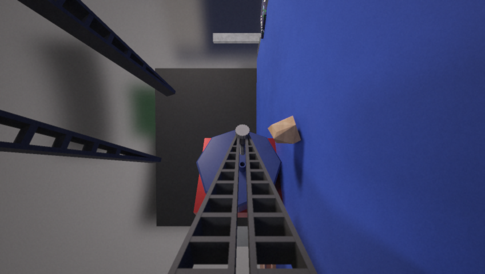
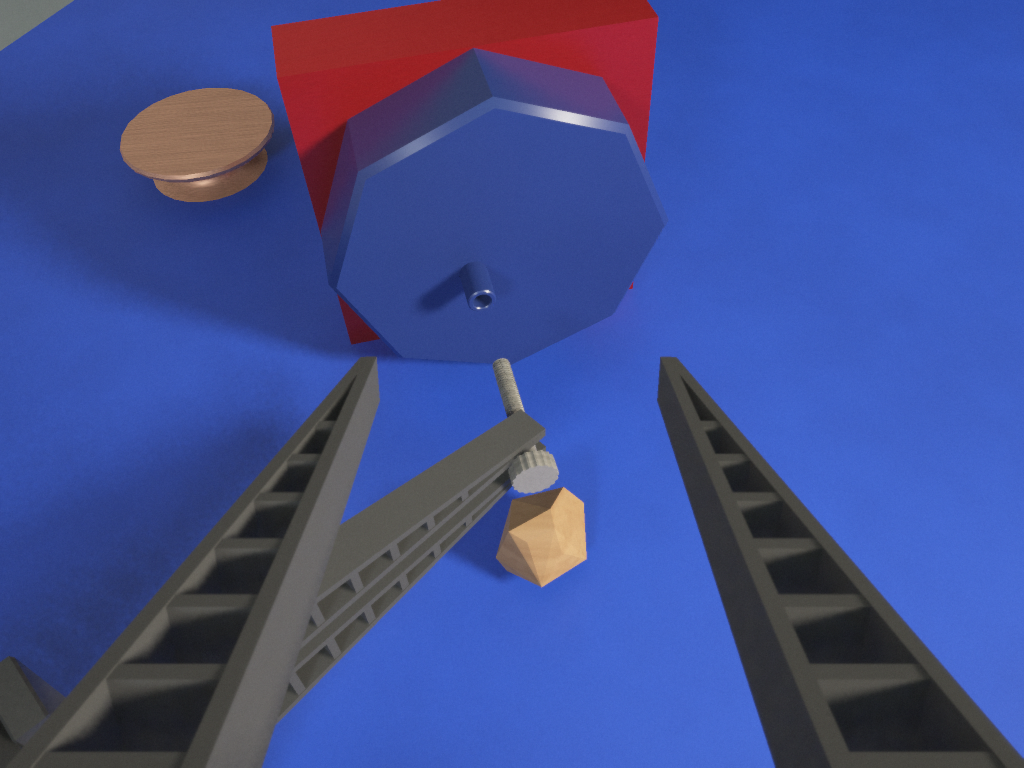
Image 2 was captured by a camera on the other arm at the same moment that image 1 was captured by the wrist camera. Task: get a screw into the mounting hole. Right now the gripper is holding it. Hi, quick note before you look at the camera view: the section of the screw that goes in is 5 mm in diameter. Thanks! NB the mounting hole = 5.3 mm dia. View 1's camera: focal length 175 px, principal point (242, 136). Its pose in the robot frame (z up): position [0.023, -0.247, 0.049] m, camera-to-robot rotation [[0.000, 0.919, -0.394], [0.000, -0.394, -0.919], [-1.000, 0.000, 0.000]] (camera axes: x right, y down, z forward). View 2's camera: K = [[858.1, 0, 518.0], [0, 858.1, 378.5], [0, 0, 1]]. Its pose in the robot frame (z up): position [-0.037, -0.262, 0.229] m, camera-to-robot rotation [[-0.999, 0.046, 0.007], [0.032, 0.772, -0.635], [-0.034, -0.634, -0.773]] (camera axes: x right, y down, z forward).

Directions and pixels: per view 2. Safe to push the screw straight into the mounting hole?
Yes. It's lined up and straight, so push it straight in.
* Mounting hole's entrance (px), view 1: (242, 164)
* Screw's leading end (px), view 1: (242, 153)
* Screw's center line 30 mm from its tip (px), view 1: (242, 136)
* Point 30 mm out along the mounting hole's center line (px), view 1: (242, 150)
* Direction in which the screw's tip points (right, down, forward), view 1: [0.00, 0.57, 0.82]
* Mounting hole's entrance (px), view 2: (482, 301)
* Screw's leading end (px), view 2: (500, 363)
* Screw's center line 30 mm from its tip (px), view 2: (527, 450)
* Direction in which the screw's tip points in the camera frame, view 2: [-0.24, -0.75, 0.62]
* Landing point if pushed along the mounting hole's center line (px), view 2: (481, 301)
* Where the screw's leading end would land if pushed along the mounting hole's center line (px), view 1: (242, 164)
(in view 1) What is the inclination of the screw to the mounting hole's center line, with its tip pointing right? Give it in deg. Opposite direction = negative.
0
